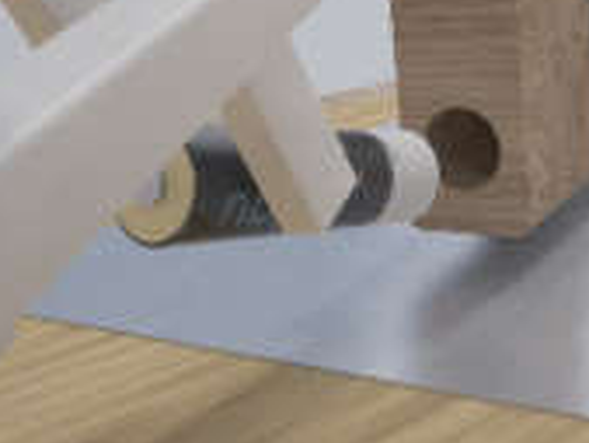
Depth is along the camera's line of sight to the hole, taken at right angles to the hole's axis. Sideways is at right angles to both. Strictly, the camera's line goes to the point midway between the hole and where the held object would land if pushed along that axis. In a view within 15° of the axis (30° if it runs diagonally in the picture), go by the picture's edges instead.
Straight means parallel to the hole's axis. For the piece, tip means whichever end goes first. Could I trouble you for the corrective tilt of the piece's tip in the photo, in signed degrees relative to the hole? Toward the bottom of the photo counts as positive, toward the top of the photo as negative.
-15.5°
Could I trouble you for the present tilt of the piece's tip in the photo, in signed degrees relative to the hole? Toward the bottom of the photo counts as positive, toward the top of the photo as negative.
+15.5°
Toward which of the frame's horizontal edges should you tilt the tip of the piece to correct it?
Toward the top edge
